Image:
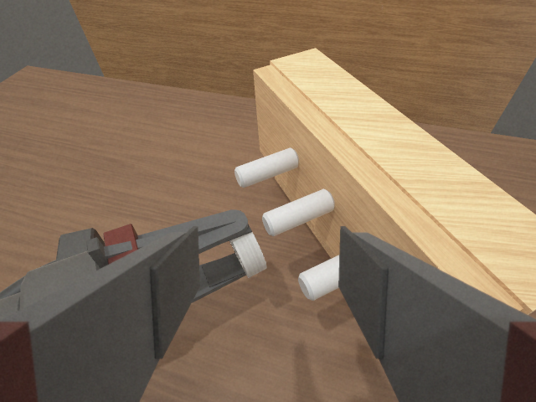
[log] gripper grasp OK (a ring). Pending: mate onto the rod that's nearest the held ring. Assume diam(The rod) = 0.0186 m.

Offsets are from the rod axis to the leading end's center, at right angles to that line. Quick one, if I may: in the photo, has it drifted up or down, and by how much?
Down, 5 mm
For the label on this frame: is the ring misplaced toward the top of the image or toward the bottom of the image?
Bottom
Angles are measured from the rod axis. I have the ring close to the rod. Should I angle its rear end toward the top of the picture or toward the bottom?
Top
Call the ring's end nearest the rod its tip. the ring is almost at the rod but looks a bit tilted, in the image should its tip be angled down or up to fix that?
its tip should be angled down.
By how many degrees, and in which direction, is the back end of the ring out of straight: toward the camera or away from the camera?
4°, away from the camera
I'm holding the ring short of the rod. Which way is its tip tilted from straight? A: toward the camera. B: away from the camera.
A
